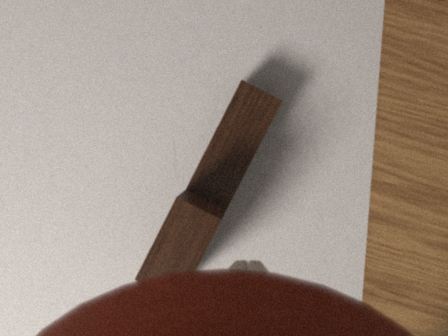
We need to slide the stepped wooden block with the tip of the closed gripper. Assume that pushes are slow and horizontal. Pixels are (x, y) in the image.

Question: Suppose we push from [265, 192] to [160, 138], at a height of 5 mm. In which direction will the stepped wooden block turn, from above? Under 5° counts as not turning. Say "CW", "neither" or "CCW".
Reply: CCW
